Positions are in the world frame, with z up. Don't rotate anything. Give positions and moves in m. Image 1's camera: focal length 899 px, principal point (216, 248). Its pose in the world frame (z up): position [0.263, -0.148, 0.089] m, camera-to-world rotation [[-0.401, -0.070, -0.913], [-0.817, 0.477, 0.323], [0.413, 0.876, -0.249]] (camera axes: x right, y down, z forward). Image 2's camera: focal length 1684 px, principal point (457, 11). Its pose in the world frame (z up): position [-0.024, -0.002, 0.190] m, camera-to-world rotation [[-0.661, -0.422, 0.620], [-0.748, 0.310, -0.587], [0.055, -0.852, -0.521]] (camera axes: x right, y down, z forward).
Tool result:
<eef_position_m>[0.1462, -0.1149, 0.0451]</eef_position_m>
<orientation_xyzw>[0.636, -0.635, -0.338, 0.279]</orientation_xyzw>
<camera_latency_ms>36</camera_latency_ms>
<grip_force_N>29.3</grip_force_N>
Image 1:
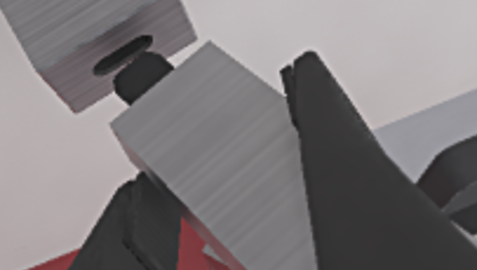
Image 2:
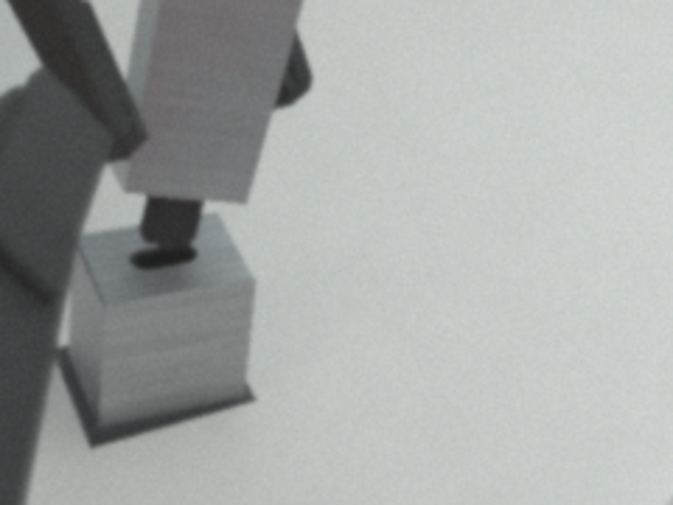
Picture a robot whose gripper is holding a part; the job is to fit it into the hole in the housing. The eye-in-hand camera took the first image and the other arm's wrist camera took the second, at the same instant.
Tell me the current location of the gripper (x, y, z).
[0.1462, -0.1149, 0.0451]

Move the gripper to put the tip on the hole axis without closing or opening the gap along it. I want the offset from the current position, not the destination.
[0.0000, 0.0002, 0.0000]

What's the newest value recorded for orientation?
[0.636, -0.635, -0.338, 0.279]
